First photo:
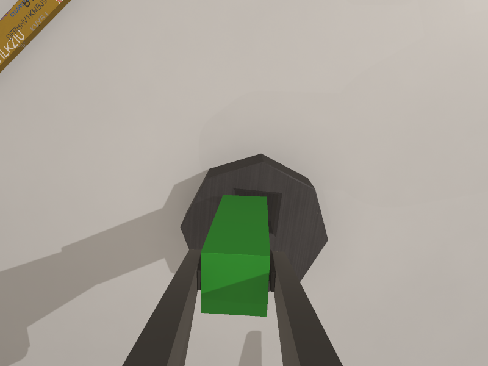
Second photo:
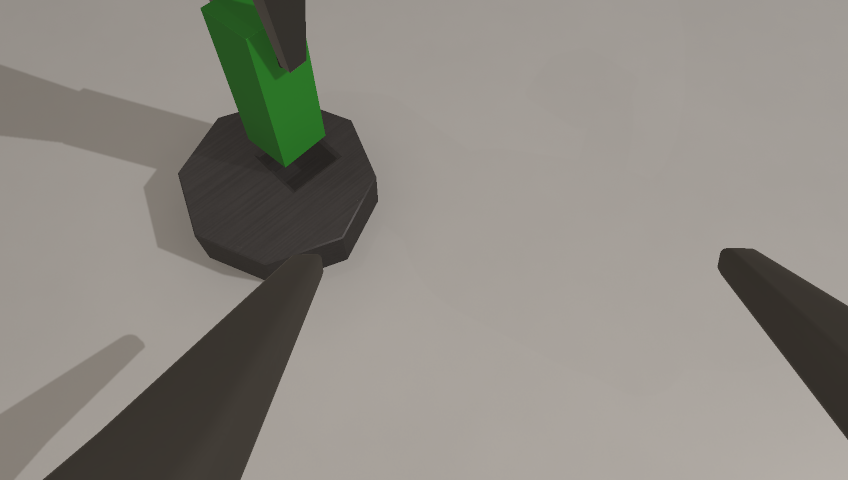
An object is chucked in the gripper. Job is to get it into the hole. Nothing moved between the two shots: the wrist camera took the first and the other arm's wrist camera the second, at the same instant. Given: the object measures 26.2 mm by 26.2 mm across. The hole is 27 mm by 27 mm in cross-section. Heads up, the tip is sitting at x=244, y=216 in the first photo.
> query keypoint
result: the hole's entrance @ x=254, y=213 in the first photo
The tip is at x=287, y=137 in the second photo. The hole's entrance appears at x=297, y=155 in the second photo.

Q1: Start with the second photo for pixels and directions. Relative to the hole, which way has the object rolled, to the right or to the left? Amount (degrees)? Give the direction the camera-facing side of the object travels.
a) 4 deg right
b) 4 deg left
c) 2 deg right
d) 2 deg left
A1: a
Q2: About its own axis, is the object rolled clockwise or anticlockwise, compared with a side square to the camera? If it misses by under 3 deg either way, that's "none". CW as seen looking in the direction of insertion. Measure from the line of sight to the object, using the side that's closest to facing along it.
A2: anticlockwise
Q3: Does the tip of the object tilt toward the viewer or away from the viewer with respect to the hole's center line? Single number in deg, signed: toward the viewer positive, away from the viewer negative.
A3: 4
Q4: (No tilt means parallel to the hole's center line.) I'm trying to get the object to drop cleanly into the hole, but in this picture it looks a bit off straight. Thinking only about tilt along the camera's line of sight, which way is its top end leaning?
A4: Away from the camera
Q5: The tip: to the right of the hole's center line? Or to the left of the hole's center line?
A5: left
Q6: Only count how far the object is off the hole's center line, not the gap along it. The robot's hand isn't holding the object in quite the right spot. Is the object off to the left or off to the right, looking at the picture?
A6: It's off to the left.
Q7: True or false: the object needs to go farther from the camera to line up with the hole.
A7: False
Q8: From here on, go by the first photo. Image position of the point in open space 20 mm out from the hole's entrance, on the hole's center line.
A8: x=256, y=227
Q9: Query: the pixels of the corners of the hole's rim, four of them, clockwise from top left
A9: x=235, y=191, x=278, y=195, x=273, y=234, x=231, y=231
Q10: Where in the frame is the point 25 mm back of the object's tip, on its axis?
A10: x=241, y=233
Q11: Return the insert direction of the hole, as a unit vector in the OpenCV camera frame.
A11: [-0.01, -0.28, 0.96]
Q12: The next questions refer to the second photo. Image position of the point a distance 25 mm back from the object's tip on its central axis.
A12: x=276, y=100
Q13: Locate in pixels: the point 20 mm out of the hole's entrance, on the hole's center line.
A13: x=290, y=130
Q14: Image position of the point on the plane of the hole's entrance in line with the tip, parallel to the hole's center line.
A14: x=290, y=146
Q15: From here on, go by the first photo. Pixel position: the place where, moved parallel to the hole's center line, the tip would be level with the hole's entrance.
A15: x=244, y=211
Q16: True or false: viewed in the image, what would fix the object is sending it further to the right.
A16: True
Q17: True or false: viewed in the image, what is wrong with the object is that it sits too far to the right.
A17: False
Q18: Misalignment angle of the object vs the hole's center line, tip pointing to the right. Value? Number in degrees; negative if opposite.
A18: 3
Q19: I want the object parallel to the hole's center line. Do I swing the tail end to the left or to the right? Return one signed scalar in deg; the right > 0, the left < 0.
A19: 3
